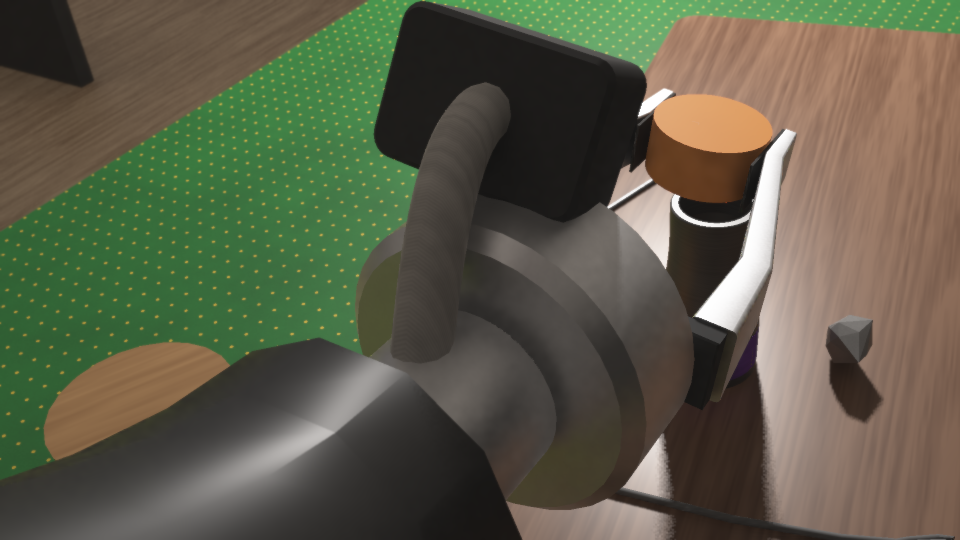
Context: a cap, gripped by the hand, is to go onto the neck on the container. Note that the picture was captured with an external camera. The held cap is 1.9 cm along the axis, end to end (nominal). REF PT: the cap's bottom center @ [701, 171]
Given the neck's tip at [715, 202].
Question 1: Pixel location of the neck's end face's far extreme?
[715, 179]
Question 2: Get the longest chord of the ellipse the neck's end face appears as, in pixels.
87 px
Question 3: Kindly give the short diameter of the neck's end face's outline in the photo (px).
47 px
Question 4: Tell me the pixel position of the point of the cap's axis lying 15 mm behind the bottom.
[710, 132]
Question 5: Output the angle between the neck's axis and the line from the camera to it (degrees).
57°
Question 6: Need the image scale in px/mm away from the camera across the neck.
1.5
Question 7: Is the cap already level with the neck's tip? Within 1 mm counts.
no
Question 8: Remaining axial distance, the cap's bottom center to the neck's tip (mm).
23 mm
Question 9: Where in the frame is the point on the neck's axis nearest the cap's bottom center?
[717, 148]
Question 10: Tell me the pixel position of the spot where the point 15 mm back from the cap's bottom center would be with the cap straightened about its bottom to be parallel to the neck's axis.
[703, 132]
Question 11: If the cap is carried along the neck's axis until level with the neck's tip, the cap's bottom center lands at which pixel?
[699, 226]
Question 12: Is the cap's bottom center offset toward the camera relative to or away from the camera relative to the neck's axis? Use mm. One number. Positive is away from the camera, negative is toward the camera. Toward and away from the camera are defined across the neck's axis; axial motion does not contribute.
-15
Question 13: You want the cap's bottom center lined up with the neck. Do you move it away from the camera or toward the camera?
away
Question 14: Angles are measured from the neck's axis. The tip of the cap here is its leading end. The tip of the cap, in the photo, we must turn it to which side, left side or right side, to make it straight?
right
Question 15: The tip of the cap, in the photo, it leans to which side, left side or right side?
left
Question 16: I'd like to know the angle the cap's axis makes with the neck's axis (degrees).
9°
